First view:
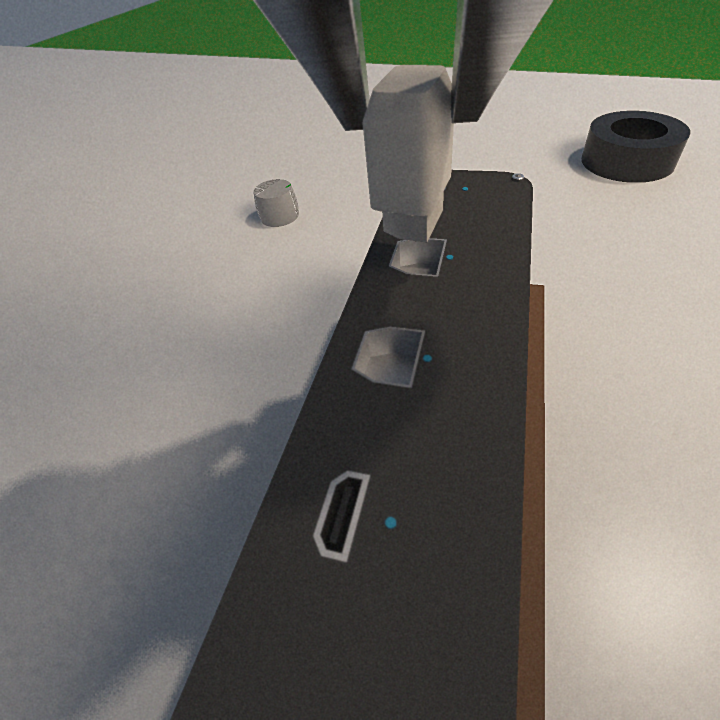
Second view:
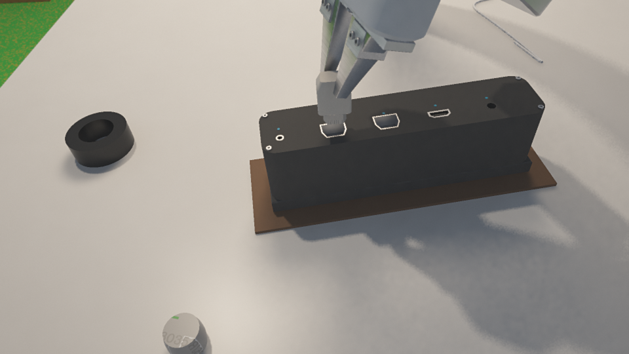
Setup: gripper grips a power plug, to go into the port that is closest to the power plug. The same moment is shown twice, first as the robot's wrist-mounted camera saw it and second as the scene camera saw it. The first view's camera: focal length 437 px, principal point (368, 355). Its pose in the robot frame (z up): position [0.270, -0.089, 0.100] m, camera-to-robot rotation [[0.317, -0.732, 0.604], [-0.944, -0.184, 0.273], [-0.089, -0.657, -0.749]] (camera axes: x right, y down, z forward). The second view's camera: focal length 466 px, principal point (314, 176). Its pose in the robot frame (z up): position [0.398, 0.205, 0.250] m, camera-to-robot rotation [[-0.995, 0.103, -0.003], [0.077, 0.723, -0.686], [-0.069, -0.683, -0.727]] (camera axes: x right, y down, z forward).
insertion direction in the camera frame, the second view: [0.07, 0.68, 0.73]
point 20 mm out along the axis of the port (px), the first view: (417, 194)
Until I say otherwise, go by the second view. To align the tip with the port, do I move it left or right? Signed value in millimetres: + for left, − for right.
1
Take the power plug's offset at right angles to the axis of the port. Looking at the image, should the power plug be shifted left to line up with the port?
Yes
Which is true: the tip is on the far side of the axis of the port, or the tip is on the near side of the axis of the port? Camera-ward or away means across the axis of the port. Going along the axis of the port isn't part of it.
near side
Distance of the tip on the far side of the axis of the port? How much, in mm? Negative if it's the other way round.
-1
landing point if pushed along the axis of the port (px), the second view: (335, 130)
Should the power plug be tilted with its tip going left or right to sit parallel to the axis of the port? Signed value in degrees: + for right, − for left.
0
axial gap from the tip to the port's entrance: 12 mm
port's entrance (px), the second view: (333, 129)
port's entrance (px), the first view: (417, 255)
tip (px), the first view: (412, 223)
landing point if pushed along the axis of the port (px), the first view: (412, 257)
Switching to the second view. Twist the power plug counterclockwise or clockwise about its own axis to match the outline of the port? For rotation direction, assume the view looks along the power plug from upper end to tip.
counterclockwise
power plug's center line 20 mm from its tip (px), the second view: (333, 96)
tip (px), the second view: (334, 118)
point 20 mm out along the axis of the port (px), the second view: (332, 108)
